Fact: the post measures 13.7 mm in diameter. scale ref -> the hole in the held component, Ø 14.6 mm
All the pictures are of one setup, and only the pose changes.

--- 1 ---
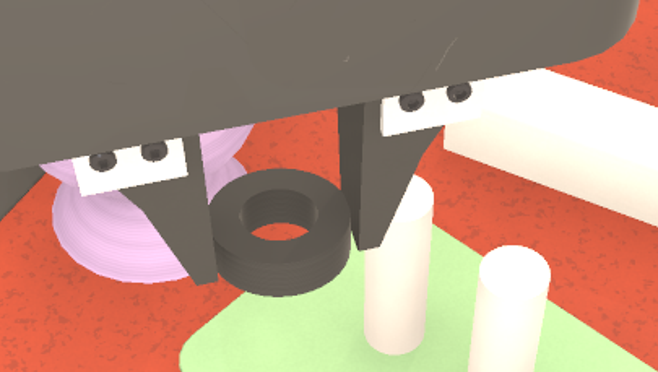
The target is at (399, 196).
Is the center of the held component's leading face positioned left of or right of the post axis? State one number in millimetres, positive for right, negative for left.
-23
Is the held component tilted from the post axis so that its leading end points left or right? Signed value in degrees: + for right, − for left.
0
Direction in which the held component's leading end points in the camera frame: [-0.03, 0.71, 0.71]
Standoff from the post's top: 2 mm

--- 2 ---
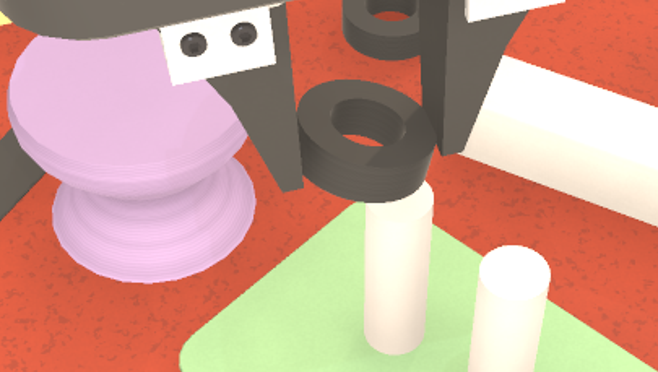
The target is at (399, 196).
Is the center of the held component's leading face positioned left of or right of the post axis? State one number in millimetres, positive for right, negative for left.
-8
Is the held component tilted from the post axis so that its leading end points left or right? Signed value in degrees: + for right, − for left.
-11
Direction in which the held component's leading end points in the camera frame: [-0.23, 0.71, 0.67]
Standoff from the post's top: 12 mm

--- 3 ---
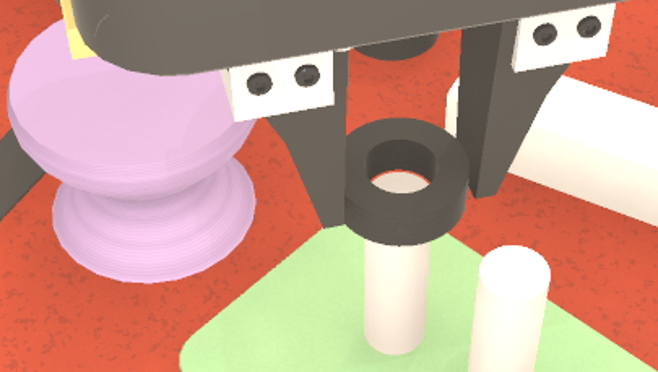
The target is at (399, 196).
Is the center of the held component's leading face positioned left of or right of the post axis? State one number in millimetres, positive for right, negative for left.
0
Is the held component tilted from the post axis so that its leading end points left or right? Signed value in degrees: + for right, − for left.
0
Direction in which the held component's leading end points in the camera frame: [-0.03, 0.62, 0.78]
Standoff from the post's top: 0 mm

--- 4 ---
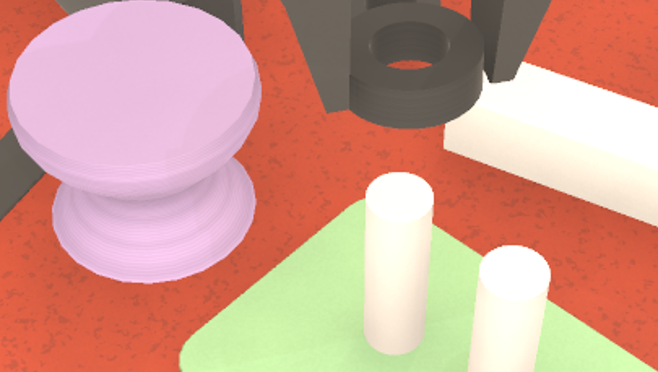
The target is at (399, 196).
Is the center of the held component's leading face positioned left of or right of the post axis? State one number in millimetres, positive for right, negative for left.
1
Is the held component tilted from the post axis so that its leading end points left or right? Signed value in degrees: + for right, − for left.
3
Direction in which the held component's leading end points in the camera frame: [0.01, 0.69, 0.72]
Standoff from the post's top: 29 mm

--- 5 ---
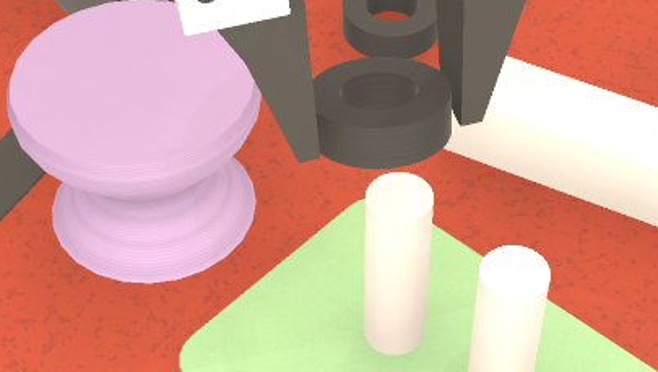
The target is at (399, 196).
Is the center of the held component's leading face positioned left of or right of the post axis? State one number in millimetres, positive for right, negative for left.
-4
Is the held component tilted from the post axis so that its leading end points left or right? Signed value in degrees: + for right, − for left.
3
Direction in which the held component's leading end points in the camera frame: [0.03, 0.79, 0.61]
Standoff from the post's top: 19 mm

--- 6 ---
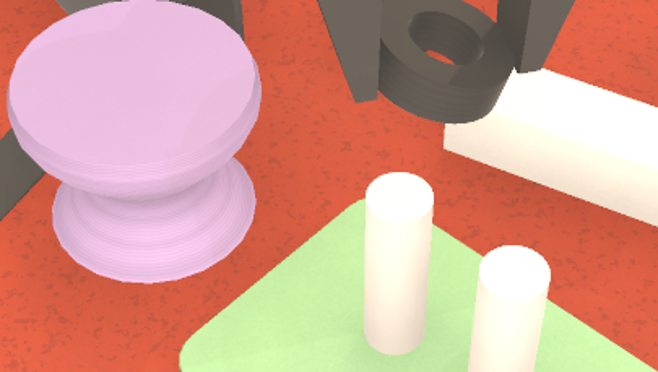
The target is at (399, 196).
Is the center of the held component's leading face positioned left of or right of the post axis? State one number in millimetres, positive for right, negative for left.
5
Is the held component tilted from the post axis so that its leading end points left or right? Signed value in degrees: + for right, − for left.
-17
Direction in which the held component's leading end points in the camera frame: [-0.32, 0.64, 0.70]
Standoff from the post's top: 30 mm

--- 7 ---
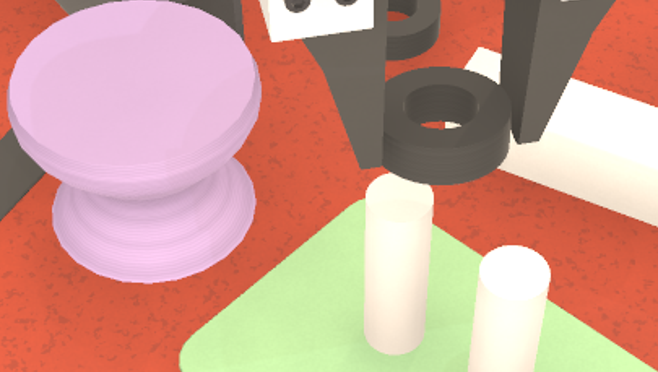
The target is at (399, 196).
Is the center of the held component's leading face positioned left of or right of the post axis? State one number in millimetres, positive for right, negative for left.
7
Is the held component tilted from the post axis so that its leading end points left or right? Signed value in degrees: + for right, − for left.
2
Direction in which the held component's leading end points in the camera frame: [0.00, 0.73, 0.68]
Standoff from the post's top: 13 mm

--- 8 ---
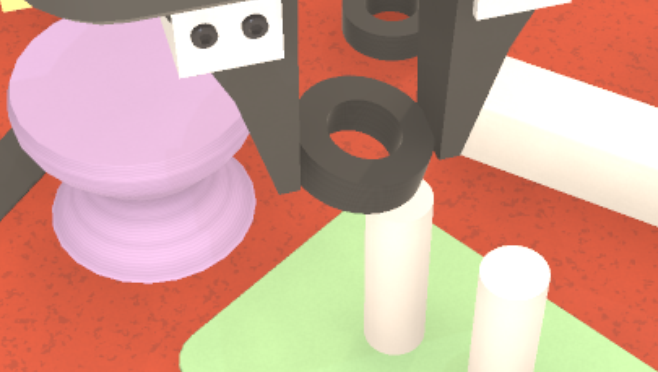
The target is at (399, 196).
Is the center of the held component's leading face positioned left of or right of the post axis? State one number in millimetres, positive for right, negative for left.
-9
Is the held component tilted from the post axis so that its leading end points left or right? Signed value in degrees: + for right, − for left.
-12
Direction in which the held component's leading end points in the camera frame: [-0.24, 0.57, 0.79]
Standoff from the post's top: 13 mm
